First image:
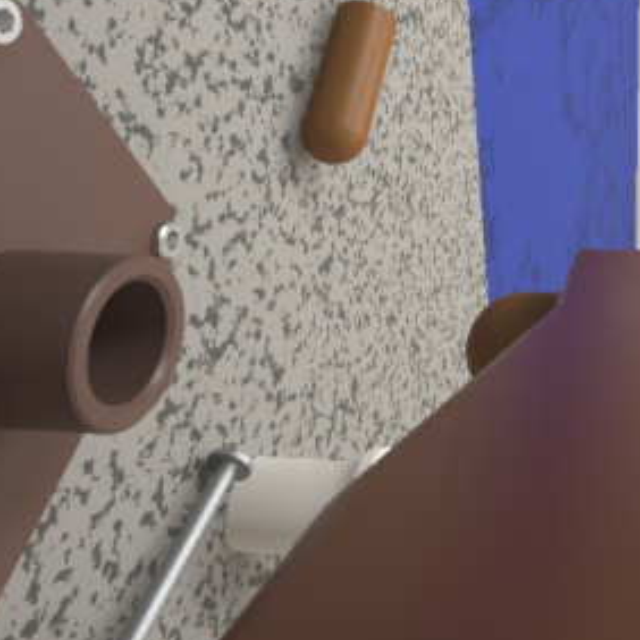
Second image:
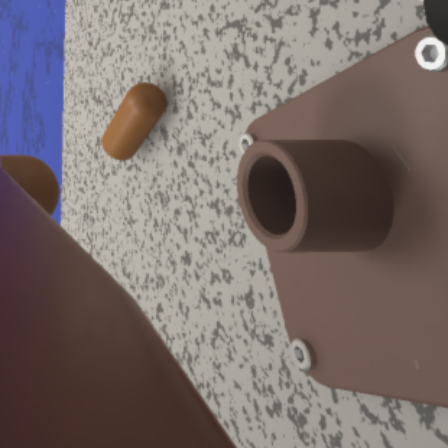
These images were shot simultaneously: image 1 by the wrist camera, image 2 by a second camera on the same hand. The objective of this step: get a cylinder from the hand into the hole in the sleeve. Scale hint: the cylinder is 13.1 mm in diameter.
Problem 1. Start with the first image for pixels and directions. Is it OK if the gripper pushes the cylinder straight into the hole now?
Not yet. Tilt the cylinder's tail end 2 degrees toward the bottom of the picture, pivoting on its tip. Shift the cylinder 1.2 mm toward the bottom of the picture and 2.2 mm to the near side. Then guide it straight in.
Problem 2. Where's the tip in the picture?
[468, 348]
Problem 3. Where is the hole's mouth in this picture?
[134, 342]
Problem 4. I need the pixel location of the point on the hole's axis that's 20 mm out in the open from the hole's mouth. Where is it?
[302, 350]
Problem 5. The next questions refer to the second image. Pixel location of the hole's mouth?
[267, 194]
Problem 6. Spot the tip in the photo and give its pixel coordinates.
[58, 190]
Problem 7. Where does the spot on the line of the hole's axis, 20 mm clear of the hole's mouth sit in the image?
[162, 195]
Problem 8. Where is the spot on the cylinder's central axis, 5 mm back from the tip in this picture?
[31, 190]
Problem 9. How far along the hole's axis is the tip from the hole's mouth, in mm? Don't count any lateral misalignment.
38.7 mm
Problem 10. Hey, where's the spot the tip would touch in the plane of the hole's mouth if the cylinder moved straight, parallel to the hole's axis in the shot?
[259, 188]
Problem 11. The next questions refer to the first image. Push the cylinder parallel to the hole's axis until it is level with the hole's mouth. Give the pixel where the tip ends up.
[148, 332]
